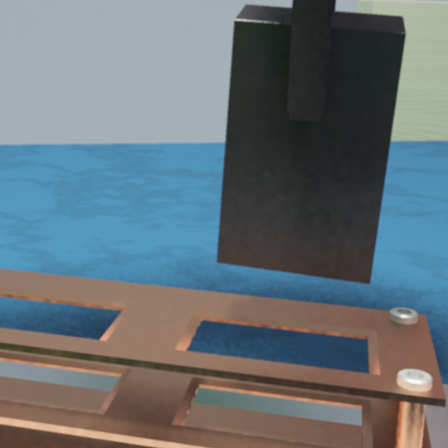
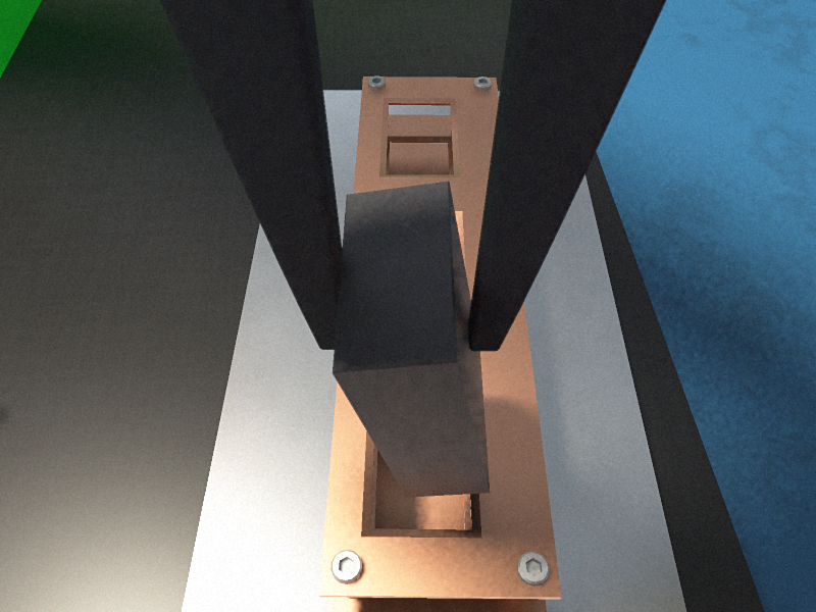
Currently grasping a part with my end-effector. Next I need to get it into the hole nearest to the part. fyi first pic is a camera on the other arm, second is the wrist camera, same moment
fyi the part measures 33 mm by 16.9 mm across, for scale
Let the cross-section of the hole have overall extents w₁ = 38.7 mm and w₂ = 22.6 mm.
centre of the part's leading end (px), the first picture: (294, 256)
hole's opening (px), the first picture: (279, 339)
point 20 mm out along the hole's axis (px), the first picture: (285, 253)
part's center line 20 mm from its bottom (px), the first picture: (303, 174)
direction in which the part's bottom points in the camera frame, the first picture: [-0.03, 0.93, 0.36]
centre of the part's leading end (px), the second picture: (445, 419)
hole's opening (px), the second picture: (421, 446)
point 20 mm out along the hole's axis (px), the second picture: (422, 407)
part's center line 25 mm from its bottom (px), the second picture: (427, 363)
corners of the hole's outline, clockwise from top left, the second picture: (376, 376), (464, 377), (472, 528), (370, 527)
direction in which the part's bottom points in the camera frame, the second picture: [0.18, 0.55, 0.81]
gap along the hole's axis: 18.1 mm
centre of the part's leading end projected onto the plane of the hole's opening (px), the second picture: (441, 454)
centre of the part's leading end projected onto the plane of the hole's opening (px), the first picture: (289, 333)
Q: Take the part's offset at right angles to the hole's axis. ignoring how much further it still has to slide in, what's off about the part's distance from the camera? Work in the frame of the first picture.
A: it's too far
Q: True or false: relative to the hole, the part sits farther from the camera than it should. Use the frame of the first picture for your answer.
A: True
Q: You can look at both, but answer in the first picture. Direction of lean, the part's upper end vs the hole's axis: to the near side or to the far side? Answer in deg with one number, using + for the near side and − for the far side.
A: 11
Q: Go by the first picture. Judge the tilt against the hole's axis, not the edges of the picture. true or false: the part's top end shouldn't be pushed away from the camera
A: false
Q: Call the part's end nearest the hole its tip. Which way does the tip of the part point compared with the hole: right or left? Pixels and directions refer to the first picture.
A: Left
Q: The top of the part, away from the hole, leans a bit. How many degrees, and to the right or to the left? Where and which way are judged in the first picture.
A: 2° to the right
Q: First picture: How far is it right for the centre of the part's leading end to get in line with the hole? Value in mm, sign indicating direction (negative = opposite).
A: -2.0
